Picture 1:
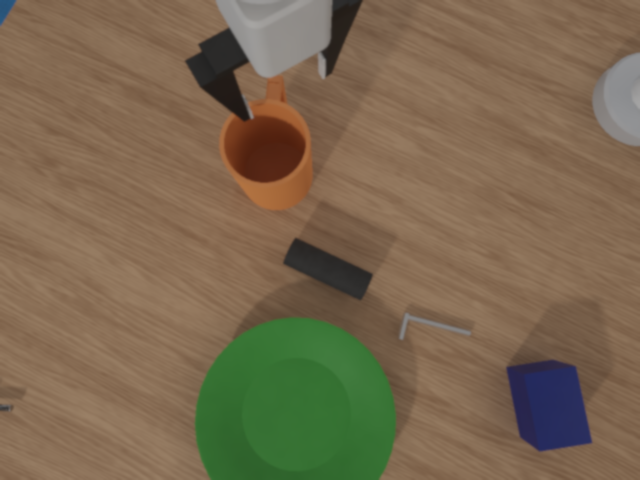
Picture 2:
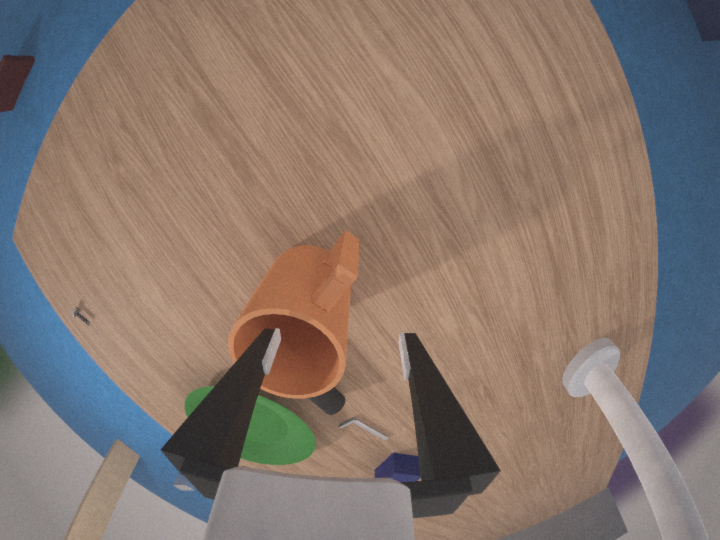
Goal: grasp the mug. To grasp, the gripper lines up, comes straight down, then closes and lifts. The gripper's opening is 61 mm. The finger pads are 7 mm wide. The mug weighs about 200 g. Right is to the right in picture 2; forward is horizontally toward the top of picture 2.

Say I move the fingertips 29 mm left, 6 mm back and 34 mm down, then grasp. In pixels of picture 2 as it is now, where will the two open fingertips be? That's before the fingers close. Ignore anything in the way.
(252, 307) and (346, 311)

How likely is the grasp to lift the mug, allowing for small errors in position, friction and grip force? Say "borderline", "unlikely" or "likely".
unlikely

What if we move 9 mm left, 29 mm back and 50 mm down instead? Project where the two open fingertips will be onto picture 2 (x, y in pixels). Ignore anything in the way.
(291, 323) and (376, 326)

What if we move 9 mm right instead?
(298, 334) and (417, 337)
